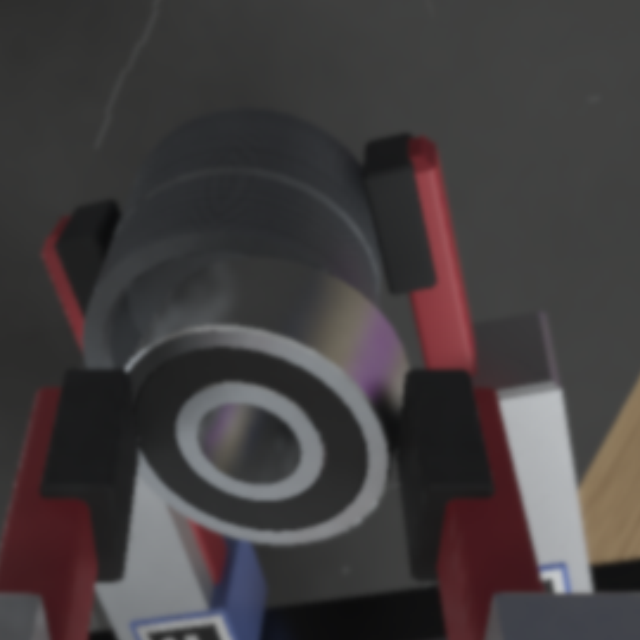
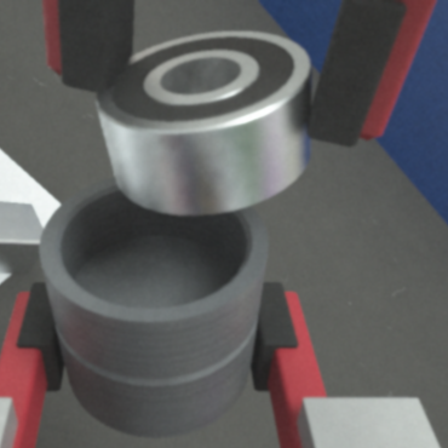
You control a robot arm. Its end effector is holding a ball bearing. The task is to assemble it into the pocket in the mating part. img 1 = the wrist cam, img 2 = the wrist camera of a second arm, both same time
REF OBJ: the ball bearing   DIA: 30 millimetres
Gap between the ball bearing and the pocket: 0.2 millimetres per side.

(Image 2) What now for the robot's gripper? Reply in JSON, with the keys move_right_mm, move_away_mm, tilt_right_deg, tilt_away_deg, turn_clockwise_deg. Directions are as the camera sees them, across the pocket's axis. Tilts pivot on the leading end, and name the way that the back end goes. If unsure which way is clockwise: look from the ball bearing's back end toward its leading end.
{"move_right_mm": -8.9, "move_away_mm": -5.7, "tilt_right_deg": 9, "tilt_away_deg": -2, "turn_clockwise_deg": 0}
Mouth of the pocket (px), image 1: (228, 360)
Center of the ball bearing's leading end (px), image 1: (278, 371)
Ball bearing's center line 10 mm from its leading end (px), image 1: (255, 428)
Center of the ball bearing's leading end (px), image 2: (210, 155)
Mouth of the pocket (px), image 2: (153, 236)
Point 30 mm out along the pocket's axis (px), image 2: (146, 50)
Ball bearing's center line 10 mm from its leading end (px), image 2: (202, 93)
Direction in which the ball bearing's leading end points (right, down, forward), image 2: [0.17, 0.69, 0.70]
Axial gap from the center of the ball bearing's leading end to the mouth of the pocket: 11 mm
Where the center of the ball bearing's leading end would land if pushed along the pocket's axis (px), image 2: (207, 214)
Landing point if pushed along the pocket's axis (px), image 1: (286, 313)
